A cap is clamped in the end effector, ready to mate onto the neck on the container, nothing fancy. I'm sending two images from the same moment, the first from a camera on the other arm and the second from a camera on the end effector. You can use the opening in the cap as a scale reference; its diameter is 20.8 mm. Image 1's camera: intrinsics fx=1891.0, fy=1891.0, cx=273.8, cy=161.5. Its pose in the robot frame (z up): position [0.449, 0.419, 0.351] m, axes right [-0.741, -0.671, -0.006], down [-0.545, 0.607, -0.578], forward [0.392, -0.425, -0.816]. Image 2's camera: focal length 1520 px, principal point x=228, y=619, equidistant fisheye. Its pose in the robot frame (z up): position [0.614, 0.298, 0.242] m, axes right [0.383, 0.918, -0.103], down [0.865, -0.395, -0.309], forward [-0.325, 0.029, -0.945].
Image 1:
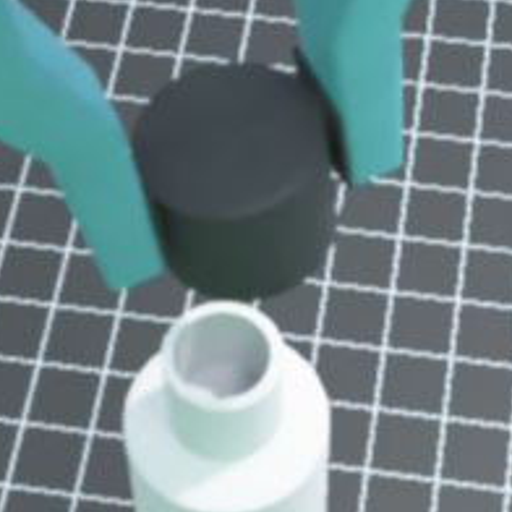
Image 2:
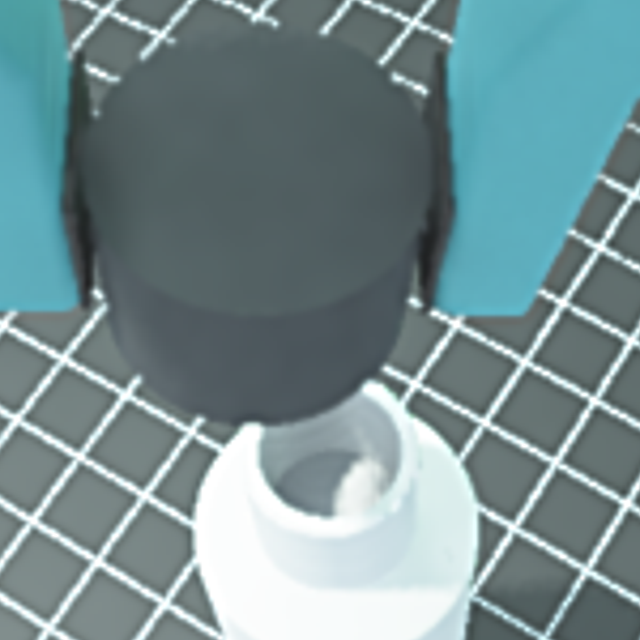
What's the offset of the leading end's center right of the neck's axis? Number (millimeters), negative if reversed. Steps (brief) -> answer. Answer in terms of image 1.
Leading end at x=247, y=224, neck at x=222, y=354
Gap along the axis ≈ 33.2 mm
Pushed straight on, it lands at x=251, y=343
Its miss has a component of 29.5 px right
Scale that way ≈ 6.52 px/mm
Offset = 29.5 / 6.52 = 4.5 mm
Answer: 4.5
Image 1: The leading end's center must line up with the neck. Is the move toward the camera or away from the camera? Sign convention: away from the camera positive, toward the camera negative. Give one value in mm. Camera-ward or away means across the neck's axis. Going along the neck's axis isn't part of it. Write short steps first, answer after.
Image 1: leading end at x=247, y=224, neck at x=222, y=354
Image 2: leading end at x=255, y=290, neck at x=329, y=450
Let g be the gap along the axis, d the offset away from image 1's camera, and s the offset to the right in image 1
s ≈ 4.5 mm
In image 1 it looks 17.8 mm out along the axis: 0.49 g + 0.87 d - 0.01 s = 17.8
In image 2 it looks 14.2 mm out along the axis: 0.41 g - 0.82 d + 0.4 s = 14.2
Solving: g = 33.5 mm, d = 1.6 mm
Answer: -1.6
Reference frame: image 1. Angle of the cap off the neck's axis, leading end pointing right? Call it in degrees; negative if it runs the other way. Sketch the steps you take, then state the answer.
Leading end at x=247, y=224
20 mm back along its center line: x=228, y=140
If it were straight, that would be at x=244, y=140
The difference has a component of 16.5 px left
At about 7.64 px/mm, that's 16.5 / 7.64 = 2.2 mm
Its top leans asin(2.2 / 20) = 6° that way, so its leading end points right
Answer: 6
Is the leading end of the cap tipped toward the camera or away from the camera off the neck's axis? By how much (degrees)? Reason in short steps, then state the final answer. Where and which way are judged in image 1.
If it were straight, the cap would be seen about 33° from end-on
It's seen about 34° from end-on
Its top leans 34 - 33 = 1° away from the camera, so its leading end points toward the camera
Answer: Toward, 1°
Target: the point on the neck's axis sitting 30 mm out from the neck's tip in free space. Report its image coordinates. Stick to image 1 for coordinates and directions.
x=216, y=248
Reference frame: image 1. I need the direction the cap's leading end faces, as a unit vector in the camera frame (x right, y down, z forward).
[0.11, 0.58, 0.81]
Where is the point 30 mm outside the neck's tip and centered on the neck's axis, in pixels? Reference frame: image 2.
x=314, y=308
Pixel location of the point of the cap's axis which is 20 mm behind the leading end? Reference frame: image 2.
x=257, y=164
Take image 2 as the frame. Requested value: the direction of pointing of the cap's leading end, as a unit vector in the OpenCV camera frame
[0.01, 0.26, 0.97]
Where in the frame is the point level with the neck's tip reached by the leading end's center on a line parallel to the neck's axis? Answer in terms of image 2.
x=283, y=451
